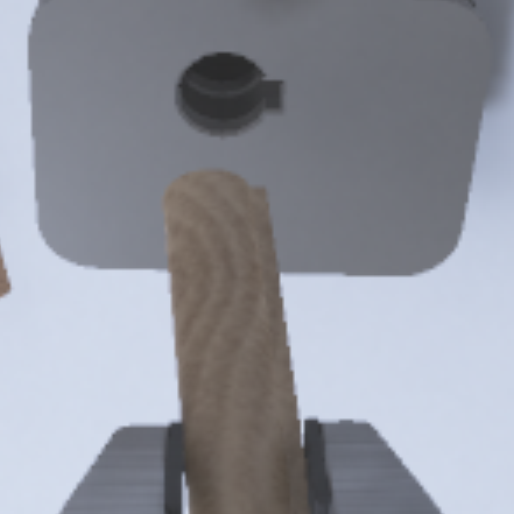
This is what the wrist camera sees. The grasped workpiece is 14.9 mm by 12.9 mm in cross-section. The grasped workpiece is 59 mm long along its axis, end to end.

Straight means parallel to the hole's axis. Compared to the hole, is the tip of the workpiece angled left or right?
Left.
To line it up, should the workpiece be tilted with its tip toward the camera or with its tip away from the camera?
Tilt it 18° with its tip away from the camera.
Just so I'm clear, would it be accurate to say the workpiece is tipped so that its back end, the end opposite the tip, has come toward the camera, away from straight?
No
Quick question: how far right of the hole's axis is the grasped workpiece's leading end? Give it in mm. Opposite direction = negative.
-2.7
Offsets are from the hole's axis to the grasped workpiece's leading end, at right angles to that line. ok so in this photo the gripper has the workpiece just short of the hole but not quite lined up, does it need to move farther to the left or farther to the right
farther to the right
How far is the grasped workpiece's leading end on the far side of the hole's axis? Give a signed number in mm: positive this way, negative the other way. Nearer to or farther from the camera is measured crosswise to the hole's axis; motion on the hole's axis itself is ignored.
2.6
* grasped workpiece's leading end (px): (207, 197)
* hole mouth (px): (223, 94)
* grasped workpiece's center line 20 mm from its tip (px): (219, 313)
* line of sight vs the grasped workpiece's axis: 51°
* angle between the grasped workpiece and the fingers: 30°
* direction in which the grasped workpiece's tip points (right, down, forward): [-0.05, -0.80, 0.59]
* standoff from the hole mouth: 26.1 mm
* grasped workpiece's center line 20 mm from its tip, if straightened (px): (206, 282)
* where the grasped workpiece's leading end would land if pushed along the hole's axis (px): (207, 109)
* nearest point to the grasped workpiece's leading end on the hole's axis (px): (225, 182)
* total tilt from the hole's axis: 18°
